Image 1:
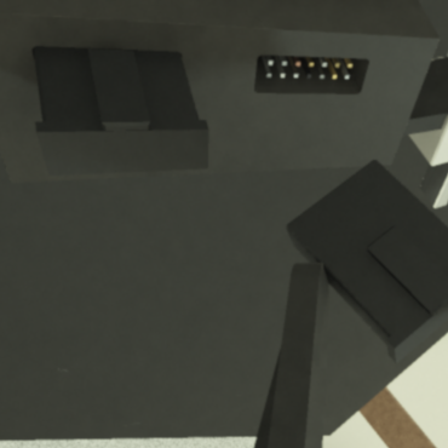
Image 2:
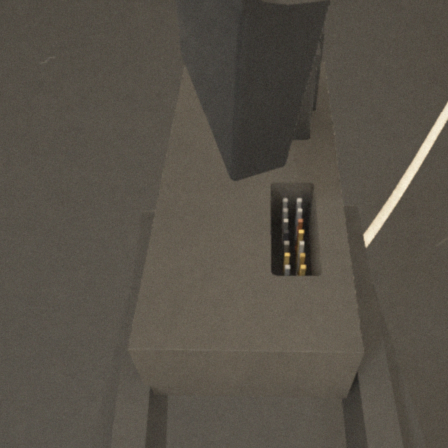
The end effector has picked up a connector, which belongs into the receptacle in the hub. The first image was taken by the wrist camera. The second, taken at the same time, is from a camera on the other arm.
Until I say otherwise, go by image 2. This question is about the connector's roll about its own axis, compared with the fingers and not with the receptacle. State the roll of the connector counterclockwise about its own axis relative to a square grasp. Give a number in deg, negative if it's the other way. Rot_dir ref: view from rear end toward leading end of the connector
1

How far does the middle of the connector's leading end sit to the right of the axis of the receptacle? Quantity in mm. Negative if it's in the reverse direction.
-9

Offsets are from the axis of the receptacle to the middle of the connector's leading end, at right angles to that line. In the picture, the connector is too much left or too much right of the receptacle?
Too much left

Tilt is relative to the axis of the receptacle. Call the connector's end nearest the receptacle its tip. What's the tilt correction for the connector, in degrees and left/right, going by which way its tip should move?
5° right

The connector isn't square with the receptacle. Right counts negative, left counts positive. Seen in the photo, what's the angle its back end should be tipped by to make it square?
5°

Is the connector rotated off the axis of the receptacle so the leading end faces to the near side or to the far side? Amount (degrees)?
far side, 21°

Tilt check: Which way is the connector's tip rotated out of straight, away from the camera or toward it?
The tip is rotated 21° away from the camera.

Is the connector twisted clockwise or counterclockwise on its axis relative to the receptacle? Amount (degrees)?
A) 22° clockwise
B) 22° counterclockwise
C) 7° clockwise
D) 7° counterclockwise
B

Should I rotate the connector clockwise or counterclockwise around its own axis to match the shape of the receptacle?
clockwise

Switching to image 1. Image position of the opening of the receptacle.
(312,75)

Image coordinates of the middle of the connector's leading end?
(333,202)

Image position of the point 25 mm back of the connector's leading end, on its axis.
(428,296)

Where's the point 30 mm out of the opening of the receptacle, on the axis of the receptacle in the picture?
(364,201)

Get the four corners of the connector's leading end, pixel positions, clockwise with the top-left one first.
(284,225), (375,157), (378,181), (293,246)

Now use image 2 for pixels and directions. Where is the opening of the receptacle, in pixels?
(294,225)

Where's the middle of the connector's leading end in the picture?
(232,107)

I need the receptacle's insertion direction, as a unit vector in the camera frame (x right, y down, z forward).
[0.01, 0.61, 0.79]

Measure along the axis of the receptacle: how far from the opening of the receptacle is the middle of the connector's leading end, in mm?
22 mm

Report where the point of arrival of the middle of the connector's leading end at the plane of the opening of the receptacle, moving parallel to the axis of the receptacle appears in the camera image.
(237,221)

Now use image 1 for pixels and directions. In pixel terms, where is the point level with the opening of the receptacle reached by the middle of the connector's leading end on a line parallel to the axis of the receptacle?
(301,117)
